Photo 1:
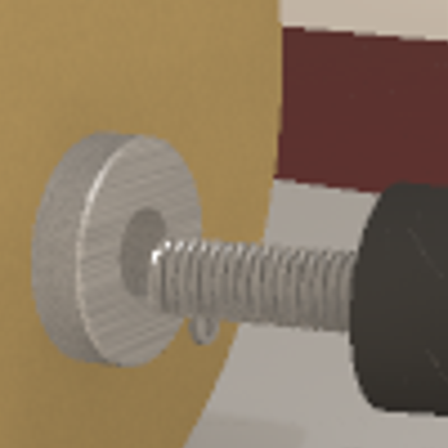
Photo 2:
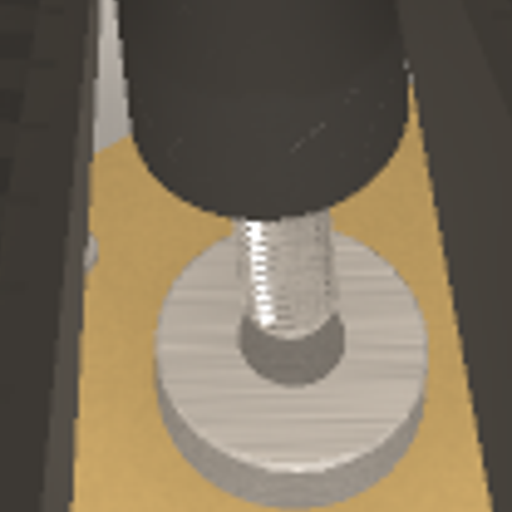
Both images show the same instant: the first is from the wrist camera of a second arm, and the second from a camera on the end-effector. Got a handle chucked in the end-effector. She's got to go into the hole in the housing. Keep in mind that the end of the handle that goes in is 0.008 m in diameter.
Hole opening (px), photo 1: [144, 252]
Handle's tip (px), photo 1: [164, 275]
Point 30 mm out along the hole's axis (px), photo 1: [422, 285]
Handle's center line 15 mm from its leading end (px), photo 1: [306, 288]
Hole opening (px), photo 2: [291, 336]
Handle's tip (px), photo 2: [290, 298]
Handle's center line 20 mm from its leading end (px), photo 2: [272, 135]
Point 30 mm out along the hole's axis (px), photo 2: [301, 84]
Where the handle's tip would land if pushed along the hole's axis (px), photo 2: [289, 314]
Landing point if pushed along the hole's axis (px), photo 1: [145, 273]
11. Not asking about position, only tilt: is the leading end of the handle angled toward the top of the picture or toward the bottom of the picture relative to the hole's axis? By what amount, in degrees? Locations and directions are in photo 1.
1 degree down
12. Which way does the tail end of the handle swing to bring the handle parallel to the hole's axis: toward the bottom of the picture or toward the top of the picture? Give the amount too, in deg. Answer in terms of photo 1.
1 degree down
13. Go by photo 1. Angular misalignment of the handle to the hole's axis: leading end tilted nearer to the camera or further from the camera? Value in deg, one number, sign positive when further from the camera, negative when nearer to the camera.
-5
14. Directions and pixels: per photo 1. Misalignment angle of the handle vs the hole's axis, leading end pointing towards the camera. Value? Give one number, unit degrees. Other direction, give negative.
5
